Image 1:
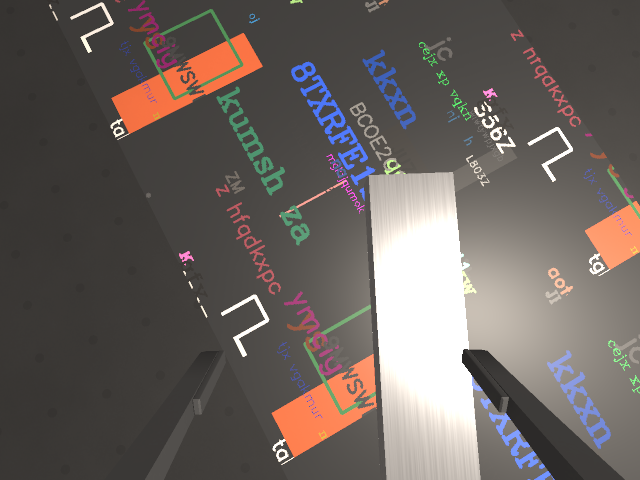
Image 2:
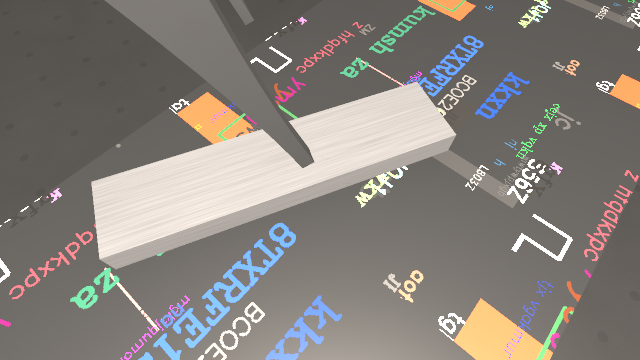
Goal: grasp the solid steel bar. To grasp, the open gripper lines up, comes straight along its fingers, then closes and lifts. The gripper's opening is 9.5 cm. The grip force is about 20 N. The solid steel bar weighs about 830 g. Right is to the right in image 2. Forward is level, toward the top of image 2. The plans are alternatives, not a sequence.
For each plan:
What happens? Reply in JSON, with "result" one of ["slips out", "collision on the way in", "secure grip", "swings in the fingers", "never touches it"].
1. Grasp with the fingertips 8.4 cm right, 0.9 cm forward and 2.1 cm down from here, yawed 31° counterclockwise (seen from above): {"result": "slips out"}
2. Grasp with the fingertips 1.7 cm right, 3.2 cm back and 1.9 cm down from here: {"result": "secure grip"}
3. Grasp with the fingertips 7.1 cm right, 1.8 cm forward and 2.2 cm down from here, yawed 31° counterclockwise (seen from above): {"result": "slips out"}
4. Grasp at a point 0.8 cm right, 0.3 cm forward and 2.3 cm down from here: {"result": "collision on the way in"}
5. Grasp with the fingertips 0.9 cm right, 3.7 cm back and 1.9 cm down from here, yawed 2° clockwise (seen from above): {"result": "secure grip"}
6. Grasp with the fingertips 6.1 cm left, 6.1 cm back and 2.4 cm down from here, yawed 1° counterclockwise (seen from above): {"result": "swings in the fingers"}
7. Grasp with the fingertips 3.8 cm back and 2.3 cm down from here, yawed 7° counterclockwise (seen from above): {"result": "secure grip"}
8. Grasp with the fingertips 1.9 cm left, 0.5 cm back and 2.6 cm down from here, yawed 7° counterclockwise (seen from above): {"result": "collision on the way in"}
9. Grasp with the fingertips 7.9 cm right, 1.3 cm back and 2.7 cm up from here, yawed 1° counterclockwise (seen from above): {"result": "never touches it"}
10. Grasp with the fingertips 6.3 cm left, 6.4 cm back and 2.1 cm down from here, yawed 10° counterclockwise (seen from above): {"result": "swings in the fingers"}
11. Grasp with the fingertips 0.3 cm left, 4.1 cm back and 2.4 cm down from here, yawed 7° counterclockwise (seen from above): {"result": "secure grip"}
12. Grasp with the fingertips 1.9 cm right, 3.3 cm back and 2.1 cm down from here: {"result": "secure grip"}
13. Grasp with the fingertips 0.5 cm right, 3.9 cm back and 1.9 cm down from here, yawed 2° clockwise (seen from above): {"result": "secure grip"}
